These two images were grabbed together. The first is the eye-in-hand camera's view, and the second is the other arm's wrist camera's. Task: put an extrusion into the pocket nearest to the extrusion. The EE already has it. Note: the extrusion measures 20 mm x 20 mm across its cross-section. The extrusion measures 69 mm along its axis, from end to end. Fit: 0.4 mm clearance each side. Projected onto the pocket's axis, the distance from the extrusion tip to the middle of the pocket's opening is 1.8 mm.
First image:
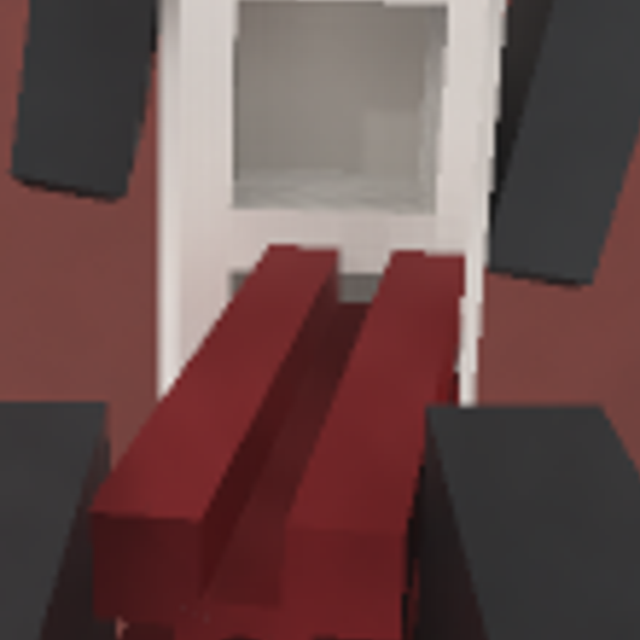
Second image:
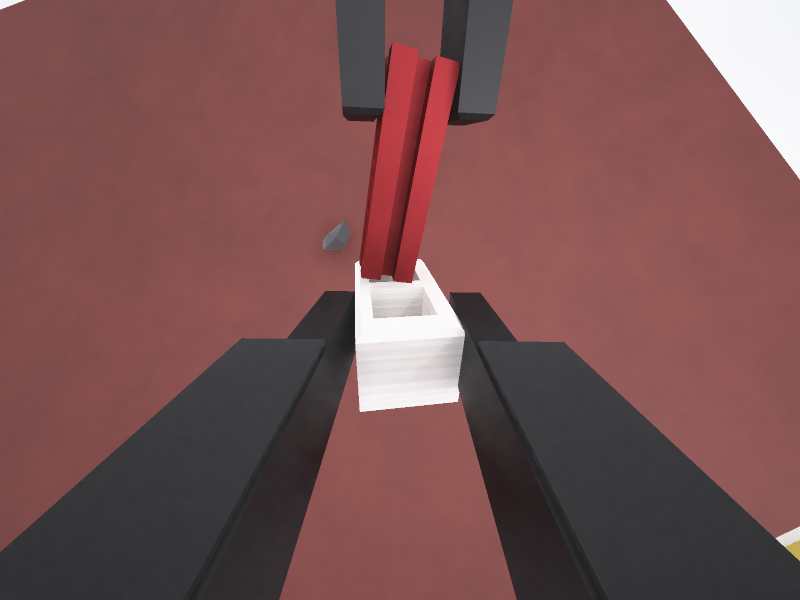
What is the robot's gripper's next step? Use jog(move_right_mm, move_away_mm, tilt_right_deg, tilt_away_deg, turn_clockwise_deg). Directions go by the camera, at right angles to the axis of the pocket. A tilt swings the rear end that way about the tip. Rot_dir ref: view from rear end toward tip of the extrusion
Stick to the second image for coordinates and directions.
jog(3.4, 3.7, -9, -1, 1)
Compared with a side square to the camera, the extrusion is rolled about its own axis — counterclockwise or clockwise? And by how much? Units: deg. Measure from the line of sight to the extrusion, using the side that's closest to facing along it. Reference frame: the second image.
Counterclockwise, 10.4°
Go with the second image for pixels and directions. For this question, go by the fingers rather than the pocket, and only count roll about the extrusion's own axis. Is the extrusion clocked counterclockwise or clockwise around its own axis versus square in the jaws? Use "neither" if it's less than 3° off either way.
neither
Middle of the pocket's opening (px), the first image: (326, 367)
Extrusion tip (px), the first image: (364, 343)
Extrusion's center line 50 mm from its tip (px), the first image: (289, 541)
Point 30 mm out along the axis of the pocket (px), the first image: (336, 475)
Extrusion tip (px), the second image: (384, 271)
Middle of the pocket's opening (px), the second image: (391, 271)
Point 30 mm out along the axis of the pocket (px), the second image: (392, 199)
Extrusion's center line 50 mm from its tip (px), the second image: (407, 134)
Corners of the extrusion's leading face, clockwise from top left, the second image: (359, 260), (402, 265), (411, 283), (361, 278)
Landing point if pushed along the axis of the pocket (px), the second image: (384, 275)
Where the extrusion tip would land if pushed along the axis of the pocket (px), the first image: (363, 338)
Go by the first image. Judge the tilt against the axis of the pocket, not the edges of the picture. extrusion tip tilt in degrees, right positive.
9.3
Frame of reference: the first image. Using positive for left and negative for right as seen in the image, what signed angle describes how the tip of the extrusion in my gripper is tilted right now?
-9.3°
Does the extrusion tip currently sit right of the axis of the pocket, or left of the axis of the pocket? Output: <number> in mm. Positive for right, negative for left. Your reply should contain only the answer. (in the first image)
4.3
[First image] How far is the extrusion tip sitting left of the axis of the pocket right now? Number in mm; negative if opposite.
-4.3
